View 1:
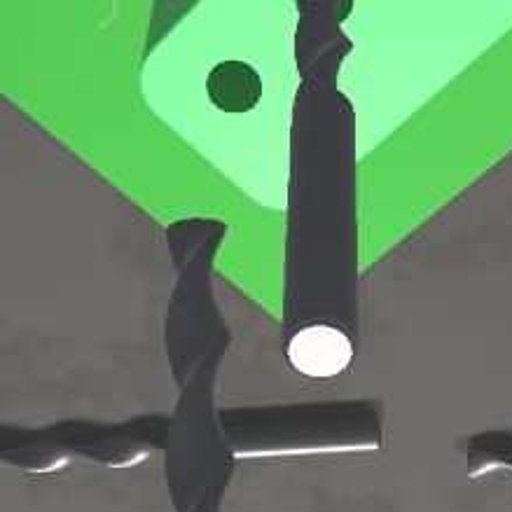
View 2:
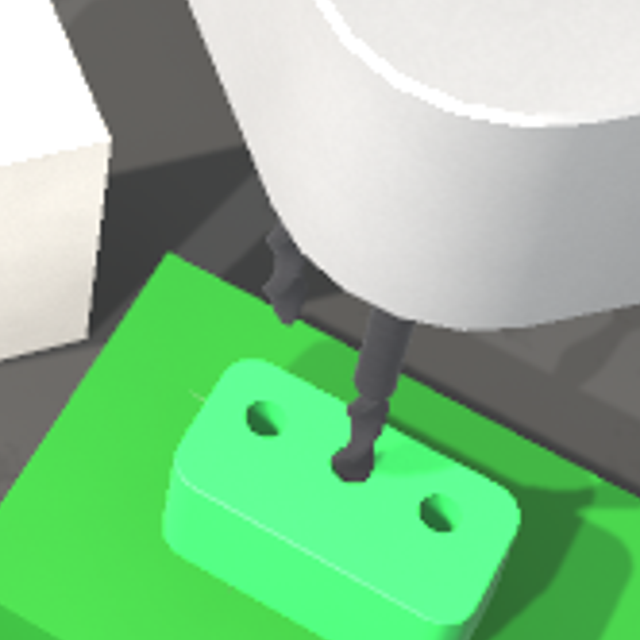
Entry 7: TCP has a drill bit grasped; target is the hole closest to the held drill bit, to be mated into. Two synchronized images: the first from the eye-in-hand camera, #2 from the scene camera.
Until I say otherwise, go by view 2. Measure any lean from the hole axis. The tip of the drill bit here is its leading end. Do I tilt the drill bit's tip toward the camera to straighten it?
Yes.
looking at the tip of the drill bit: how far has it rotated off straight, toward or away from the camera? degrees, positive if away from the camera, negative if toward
+7°
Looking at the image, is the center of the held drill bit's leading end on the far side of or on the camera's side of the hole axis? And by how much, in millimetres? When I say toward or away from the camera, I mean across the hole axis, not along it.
2.2 mm to the far side
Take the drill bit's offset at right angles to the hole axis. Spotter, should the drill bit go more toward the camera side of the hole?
Yes
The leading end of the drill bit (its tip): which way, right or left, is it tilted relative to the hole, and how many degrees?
Right, 4°
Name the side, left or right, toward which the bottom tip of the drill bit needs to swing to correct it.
left
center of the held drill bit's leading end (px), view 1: [196, 229]
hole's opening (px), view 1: [234, 87]
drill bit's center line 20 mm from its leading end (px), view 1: [198, 366]
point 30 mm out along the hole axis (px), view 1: [219, 229]
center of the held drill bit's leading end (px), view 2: [282, 308]
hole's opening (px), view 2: [265, 418]
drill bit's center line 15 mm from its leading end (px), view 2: [286, 263]
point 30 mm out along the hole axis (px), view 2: [287, 321]
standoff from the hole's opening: 30.0 mm
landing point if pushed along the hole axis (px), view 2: [261, 405]
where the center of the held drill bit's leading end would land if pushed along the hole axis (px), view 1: [213, 86]
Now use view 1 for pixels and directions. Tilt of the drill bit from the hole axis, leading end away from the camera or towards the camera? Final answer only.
towards
